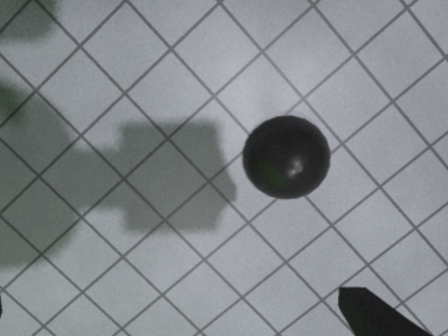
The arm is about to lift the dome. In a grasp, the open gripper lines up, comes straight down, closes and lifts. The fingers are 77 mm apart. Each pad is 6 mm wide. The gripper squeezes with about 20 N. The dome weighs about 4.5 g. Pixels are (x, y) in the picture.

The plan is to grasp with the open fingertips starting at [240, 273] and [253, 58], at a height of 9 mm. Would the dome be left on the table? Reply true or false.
true
